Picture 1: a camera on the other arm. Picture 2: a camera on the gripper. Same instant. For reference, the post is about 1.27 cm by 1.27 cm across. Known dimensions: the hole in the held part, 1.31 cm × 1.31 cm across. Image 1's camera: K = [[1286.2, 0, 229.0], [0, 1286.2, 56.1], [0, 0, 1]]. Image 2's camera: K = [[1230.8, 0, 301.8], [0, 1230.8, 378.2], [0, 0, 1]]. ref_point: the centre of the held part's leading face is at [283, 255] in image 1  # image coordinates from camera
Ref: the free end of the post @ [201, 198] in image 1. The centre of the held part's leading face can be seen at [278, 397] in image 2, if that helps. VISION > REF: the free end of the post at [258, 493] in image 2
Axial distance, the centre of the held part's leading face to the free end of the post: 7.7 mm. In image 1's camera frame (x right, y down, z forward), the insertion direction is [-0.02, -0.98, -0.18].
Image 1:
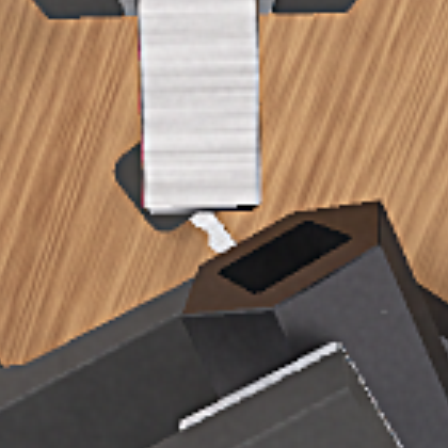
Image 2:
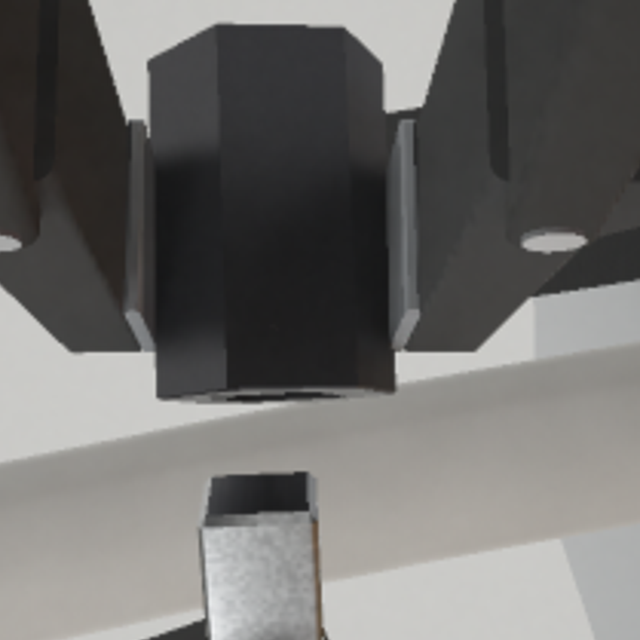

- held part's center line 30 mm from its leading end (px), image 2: [269, 138]
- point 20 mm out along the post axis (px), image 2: [247, 315]
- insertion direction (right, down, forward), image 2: [0.05, 0.95, 0.31]
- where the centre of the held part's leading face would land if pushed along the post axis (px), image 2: [281, 460]
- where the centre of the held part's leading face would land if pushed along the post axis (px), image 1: [282, 190]
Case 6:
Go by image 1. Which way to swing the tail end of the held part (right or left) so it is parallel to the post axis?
left
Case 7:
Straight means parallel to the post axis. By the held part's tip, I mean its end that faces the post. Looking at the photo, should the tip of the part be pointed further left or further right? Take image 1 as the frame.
It should be pointed further right.
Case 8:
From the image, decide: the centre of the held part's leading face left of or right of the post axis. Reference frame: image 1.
right
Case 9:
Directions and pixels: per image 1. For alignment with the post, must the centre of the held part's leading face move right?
no
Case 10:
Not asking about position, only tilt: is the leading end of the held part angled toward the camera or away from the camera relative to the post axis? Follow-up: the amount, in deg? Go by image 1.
toward, 1 degree
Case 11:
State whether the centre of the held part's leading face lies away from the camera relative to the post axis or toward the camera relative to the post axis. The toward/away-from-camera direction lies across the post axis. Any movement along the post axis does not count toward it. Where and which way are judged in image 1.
away
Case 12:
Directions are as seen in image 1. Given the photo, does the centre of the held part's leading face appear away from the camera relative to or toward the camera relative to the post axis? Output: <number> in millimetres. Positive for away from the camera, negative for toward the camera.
2.7
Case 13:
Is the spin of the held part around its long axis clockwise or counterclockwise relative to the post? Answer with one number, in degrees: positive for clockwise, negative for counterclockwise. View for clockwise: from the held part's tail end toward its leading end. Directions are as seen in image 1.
21
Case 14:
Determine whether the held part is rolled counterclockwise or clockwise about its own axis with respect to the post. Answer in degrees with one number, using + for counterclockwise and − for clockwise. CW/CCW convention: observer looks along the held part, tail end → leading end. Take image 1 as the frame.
-21
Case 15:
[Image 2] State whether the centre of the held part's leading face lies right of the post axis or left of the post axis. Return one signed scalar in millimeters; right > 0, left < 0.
2.8
